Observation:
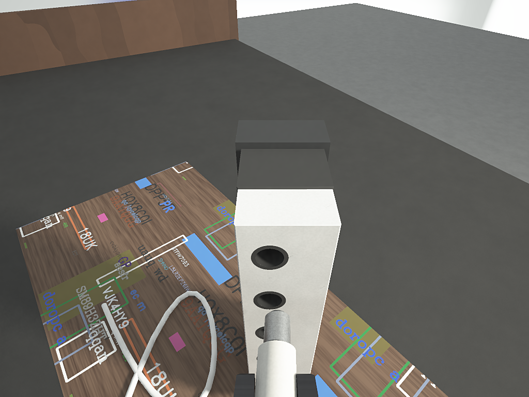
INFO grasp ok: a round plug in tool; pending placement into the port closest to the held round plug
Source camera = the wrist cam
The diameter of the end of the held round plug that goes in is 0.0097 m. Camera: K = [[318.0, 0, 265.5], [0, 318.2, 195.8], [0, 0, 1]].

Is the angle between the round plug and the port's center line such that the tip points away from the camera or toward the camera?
away

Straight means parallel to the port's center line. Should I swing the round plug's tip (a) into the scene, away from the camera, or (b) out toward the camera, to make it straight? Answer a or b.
b

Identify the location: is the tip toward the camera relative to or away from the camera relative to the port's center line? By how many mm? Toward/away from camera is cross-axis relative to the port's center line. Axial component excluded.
0.2 mm toward

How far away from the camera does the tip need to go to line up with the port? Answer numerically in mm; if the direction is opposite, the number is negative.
0.2
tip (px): [277, 315]
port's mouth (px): [269, 300]
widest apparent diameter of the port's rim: 25 px
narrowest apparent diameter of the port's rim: 14 px
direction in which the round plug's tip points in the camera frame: [0.05, -0.58, 0.81]
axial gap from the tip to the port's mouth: 6.4 mm
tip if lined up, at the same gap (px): [269, 315]
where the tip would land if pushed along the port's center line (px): [277, 300]
